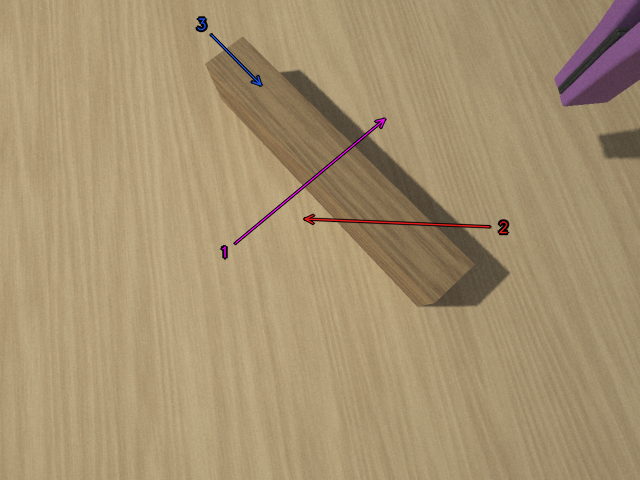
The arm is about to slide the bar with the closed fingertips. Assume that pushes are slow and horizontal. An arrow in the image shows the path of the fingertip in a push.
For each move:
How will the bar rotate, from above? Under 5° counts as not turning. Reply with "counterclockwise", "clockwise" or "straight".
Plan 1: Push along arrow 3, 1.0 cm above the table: straight
